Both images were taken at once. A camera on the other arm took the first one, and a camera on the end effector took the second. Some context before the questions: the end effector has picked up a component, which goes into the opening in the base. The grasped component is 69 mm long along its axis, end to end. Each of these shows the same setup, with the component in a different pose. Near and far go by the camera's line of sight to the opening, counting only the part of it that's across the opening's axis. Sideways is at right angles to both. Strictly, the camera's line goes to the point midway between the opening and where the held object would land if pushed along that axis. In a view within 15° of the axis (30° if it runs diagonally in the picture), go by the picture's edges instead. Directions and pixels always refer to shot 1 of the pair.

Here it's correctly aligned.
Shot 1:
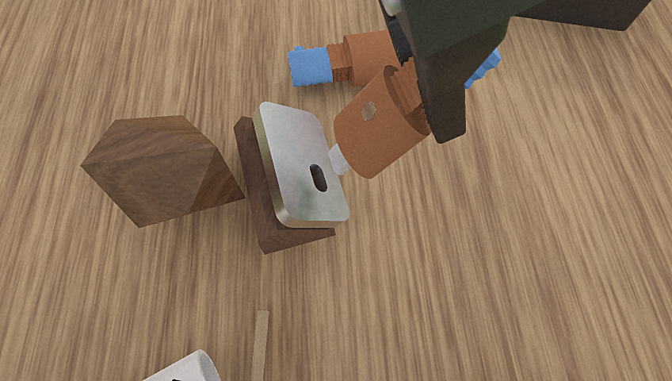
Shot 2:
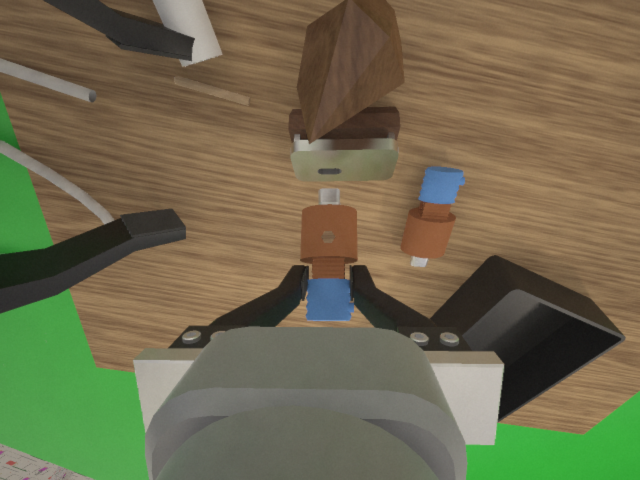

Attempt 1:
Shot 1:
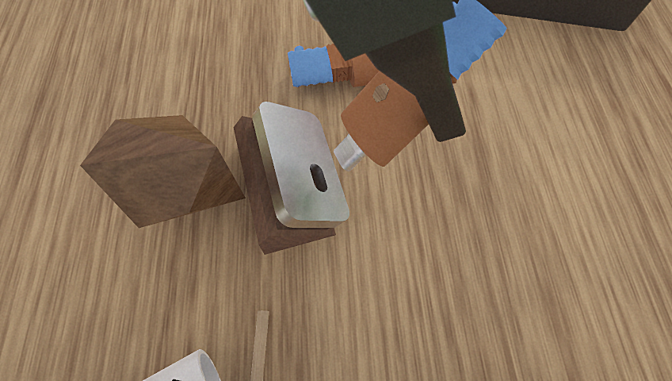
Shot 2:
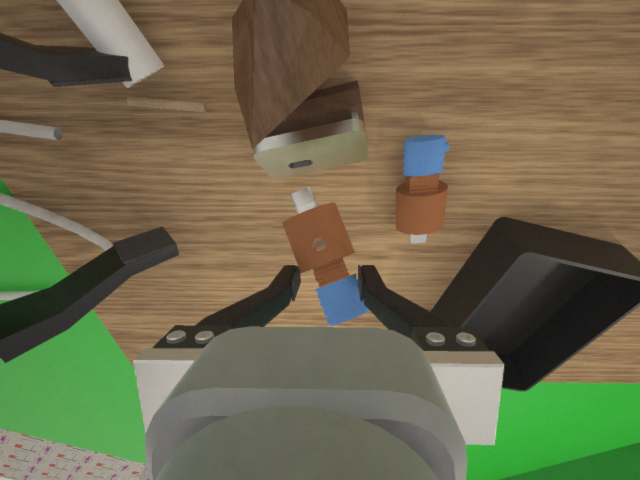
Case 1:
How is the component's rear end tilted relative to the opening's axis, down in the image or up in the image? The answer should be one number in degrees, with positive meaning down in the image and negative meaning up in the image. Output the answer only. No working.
-4.5
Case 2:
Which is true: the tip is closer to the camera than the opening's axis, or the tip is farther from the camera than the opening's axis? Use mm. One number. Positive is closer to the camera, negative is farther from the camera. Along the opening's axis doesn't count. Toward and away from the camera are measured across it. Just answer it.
1.5
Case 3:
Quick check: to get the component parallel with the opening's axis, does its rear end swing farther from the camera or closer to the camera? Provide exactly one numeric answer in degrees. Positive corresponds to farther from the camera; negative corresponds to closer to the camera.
-15.2
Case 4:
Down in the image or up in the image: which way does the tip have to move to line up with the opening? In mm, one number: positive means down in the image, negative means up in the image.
-1.0
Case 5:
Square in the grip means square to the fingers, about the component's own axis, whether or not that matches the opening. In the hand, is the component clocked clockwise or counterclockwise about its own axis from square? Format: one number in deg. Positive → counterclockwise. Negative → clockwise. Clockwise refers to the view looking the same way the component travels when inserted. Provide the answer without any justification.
1.3
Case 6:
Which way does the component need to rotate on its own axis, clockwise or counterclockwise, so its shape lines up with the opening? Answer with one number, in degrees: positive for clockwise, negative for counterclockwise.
-4.6
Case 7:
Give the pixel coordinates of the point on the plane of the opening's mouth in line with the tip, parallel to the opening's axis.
(318, 181)
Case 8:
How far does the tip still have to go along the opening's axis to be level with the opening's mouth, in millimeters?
15.4 mm

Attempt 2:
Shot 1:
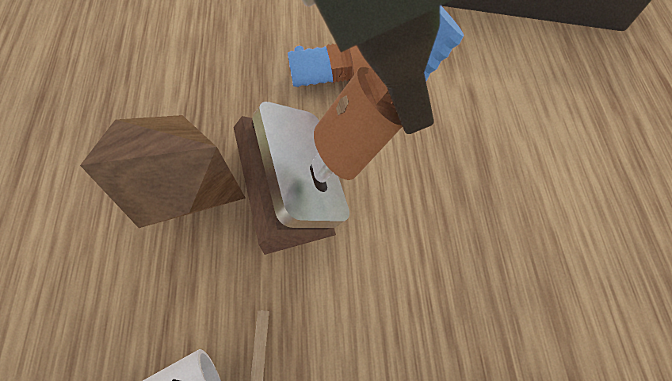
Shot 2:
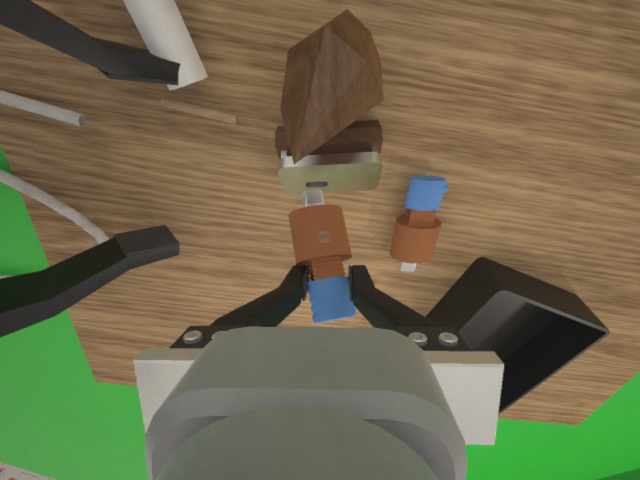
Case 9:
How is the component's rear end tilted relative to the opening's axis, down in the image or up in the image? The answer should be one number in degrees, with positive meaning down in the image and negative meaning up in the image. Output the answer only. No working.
-6.8
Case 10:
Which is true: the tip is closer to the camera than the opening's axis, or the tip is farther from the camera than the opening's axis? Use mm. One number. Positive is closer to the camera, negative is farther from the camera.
7.1
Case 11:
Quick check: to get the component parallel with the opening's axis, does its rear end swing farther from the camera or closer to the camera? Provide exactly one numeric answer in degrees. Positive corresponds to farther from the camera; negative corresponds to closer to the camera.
-4.9
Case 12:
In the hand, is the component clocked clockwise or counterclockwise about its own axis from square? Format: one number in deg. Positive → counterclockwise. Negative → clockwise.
-13.5
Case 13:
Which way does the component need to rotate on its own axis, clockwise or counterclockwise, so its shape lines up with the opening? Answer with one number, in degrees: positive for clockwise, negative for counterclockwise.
-13.6
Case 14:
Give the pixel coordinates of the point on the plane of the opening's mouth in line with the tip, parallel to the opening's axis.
(306, 181)
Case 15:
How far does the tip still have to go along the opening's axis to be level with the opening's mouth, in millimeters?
8.0 mm

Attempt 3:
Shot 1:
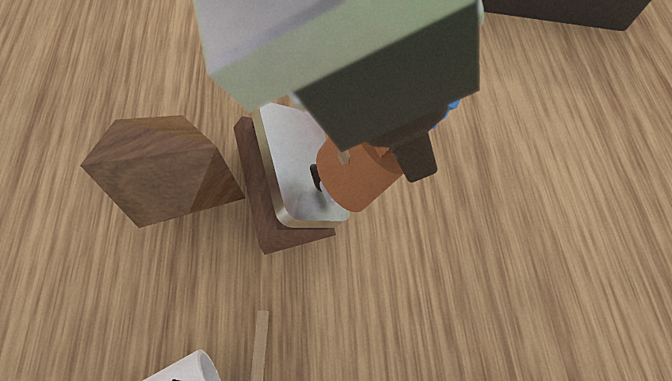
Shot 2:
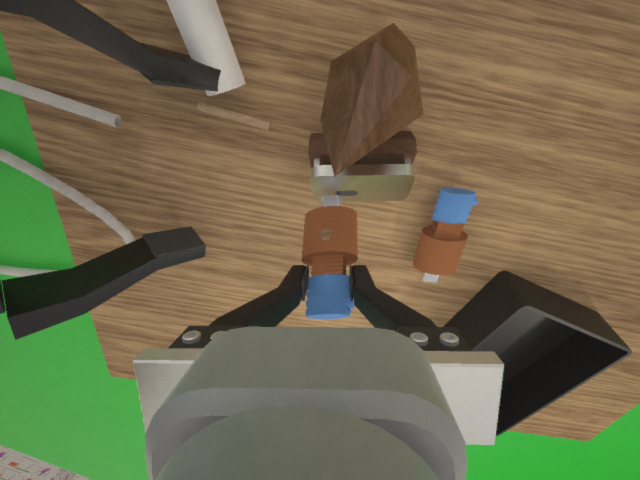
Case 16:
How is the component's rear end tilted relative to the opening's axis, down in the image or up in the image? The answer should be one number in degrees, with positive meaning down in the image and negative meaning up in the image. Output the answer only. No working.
-5.9
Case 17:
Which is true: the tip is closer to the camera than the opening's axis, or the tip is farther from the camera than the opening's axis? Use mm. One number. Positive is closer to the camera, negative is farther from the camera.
4.9
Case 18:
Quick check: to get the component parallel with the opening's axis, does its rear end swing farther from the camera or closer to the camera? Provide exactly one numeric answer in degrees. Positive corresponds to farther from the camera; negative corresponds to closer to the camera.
10.5
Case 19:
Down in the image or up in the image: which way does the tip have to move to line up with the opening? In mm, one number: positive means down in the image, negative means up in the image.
-7.3
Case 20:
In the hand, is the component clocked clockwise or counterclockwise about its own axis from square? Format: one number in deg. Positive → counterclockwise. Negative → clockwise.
9.8
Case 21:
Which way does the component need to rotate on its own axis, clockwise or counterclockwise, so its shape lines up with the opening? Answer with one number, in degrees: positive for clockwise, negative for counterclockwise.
9.9
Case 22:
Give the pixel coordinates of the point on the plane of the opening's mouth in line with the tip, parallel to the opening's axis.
(324, 196)
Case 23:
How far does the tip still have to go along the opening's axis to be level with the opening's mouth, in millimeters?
2.8 mm

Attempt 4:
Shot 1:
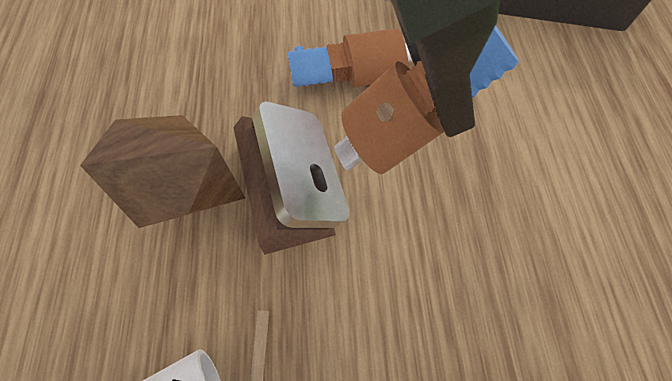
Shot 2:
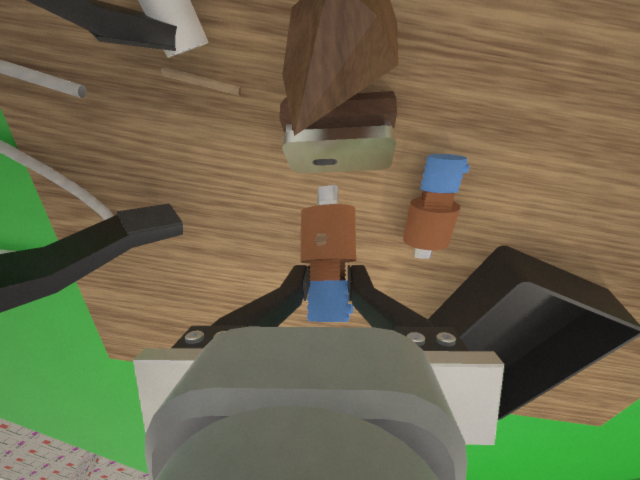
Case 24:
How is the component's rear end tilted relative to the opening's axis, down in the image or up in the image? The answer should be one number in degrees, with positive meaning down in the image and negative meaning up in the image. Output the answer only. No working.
2.5
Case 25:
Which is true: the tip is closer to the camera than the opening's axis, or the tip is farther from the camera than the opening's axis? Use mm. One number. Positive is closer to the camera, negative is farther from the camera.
-2.9
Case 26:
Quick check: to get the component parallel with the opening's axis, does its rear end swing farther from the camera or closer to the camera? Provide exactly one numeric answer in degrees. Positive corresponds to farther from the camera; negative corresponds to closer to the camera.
-3.4
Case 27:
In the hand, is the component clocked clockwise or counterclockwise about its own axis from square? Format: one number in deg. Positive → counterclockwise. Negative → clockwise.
17.1
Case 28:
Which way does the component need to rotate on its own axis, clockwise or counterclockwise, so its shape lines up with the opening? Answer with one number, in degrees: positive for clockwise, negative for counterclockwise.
14.4
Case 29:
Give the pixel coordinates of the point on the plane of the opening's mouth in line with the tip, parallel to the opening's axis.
(322, 175)
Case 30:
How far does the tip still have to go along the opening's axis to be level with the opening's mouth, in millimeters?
13.5 mm

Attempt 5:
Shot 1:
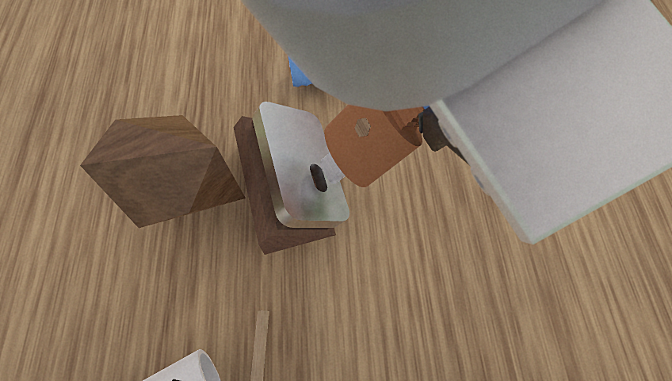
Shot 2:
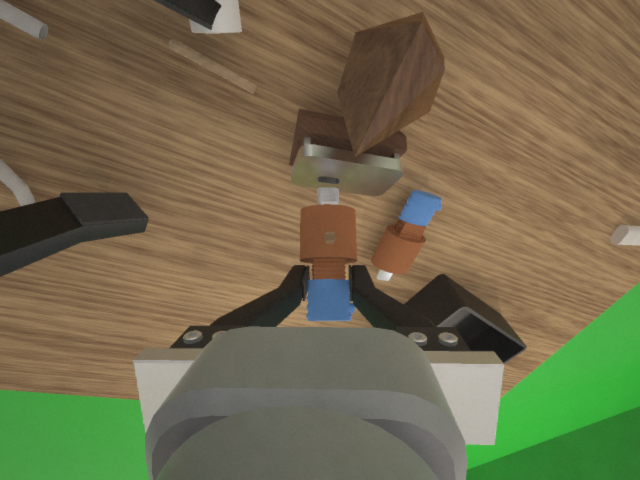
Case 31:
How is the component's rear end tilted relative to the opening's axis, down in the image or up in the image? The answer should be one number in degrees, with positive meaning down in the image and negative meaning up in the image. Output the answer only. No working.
-0.2
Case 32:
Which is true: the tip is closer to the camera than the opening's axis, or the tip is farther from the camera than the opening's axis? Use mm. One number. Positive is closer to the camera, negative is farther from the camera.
-1.4
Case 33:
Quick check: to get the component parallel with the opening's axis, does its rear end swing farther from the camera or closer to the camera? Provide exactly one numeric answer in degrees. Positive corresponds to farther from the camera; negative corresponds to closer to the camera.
-2.2
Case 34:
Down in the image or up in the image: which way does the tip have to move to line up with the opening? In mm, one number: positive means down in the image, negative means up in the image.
-0.9
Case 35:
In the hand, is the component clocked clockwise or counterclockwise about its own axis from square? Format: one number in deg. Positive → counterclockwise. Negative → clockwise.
-6.9
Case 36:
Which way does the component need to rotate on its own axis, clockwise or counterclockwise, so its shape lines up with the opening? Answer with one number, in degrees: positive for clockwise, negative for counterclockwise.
12.1
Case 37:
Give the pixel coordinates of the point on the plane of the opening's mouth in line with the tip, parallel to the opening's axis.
(321, 177)
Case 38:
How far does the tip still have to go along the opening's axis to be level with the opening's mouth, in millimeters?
4.7 mm
